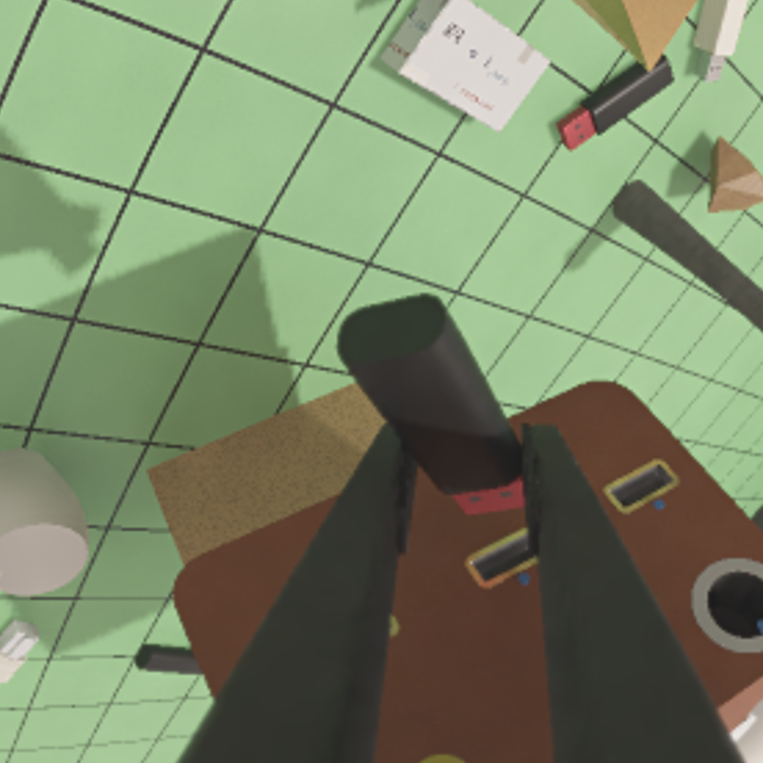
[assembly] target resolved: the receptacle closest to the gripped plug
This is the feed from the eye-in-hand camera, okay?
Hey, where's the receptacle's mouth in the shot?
(508, 556)
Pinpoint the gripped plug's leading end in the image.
(499, 499)
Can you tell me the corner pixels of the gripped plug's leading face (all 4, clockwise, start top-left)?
(466, 492), (533, 481), (534, 505), (466, 515)
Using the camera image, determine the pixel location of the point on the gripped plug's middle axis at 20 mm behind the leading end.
(463, 442)
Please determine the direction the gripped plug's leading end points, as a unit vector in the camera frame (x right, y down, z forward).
[0.34, 0.52, 0.78]
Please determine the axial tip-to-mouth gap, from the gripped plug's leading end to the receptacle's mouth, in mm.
10.7 mm
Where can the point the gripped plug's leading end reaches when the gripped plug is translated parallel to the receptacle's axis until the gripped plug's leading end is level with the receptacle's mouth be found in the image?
(497, 532)
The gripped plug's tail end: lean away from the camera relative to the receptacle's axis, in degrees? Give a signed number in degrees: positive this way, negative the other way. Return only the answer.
-10
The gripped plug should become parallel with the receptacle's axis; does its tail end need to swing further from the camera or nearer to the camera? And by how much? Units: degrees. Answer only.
further, 10 degrees
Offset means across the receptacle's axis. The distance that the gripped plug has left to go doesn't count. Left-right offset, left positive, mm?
2.3 mm
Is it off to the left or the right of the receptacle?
left
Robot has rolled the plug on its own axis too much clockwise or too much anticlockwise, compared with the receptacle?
clockwise
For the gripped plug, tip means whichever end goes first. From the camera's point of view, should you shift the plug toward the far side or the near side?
The near side
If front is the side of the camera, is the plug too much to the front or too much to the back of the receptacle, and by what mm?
Too much to the back, 4.9 mm.
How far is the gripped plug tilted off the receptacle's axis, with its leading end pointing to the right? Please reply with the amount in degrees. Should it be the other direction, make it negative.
17
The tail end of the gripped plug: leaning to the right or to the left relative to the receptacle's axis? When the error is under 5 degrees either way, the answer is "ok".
left
